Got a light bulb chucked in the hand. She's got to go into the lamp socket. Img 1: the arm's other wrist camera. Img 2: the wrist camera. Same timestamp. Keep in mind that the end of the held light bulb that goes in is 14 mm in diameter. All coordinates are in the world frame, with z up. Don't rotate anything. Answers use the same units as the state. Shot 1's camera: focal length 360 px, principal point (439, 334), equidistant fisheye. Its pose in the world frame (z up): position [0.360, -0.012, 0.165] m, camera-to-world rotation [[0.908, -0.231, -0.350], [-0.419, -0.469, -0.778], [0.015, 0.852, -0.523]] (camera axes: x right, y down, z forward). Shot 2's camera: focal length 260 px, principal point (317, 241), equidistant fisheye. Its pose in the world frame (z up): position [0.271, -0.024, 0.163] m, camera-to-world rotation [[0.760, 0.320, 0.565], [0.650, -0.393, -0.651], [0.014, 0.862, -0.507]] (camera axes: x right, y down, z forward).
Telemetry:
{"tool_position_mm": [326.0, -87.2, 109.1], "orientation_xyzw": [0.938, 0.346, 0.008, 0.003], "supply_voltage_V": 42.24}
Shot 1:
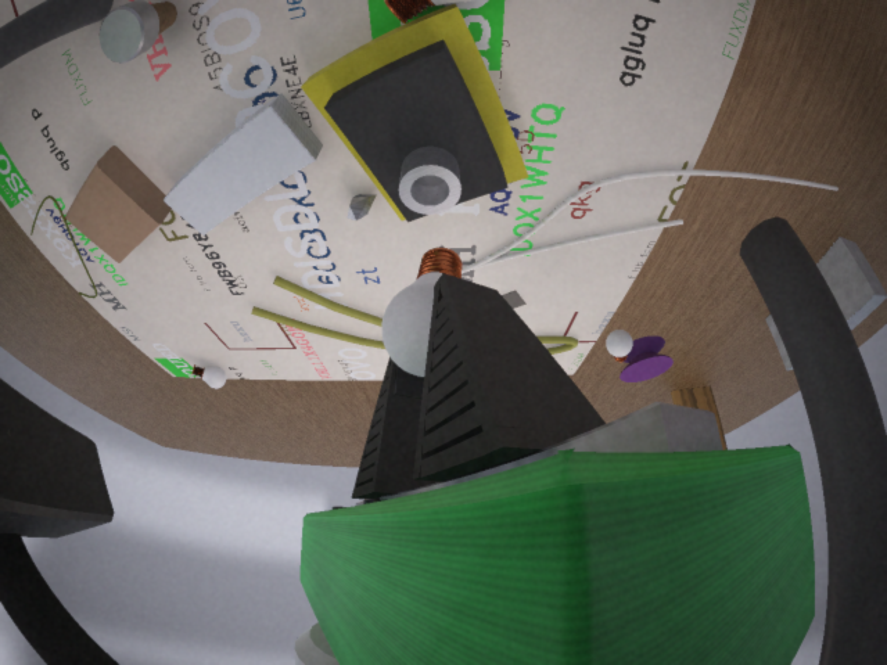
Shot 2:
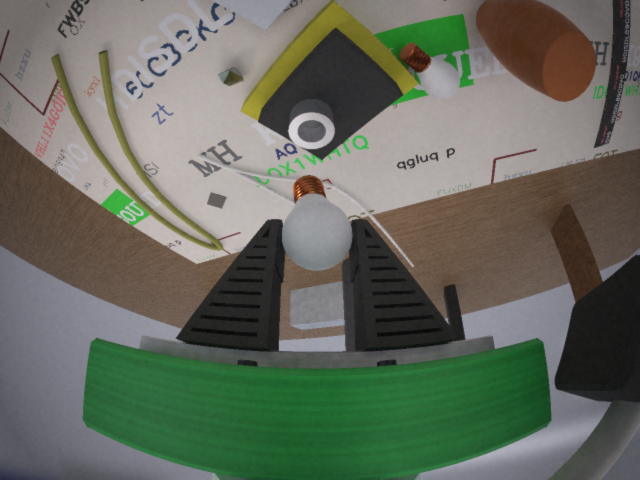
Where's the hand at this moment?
[326.0, -87.2, 109.1]
